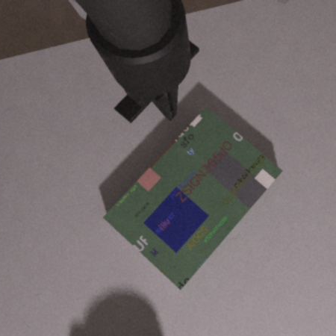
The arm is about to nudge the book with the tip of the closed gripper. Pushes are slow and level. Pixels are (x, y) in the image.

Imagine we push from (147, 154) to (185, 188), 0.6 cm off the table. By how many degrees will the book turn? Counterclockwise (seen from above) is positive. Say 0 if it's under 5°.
0
